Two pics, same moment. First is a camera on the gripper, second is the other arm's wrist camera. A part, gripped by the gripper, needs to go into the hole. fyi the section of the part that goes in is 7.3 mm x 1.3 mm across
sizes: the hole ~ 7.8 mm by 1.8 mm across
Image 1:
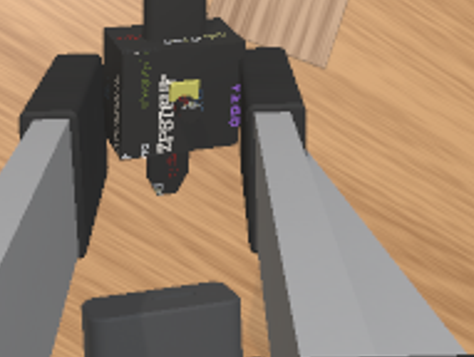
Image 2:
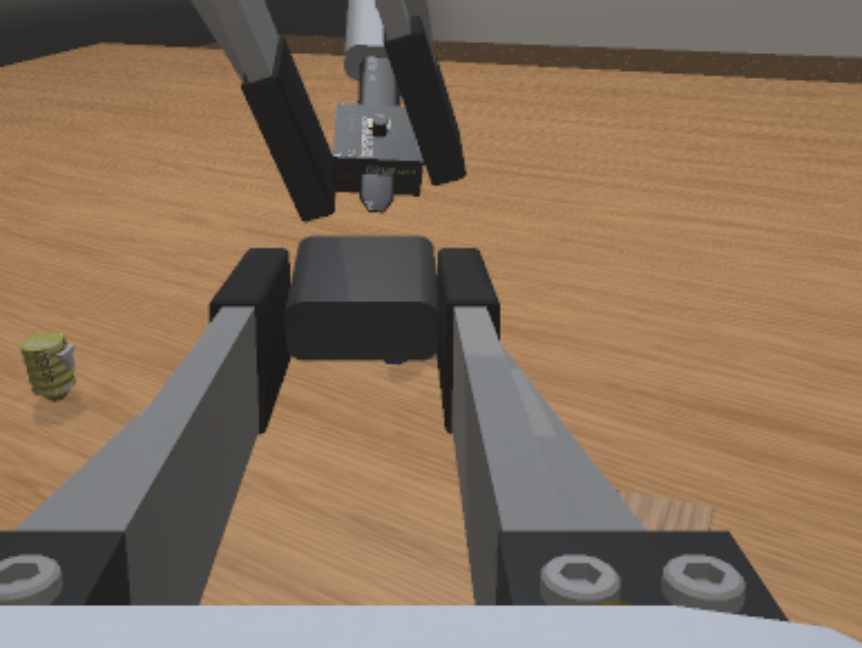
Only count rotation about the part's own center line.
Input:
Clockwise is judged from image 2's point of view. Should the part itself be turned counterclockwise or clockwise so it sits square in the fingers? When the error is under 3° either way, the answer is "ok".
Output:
counterclockwise
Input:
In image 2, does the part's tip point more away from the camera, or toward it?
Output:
toward
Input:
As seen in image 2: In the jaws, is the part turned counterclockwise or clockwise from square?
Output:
clockwise
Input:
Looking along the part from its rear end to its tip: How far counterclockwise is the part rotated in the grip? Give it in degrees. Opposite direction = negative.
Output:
21
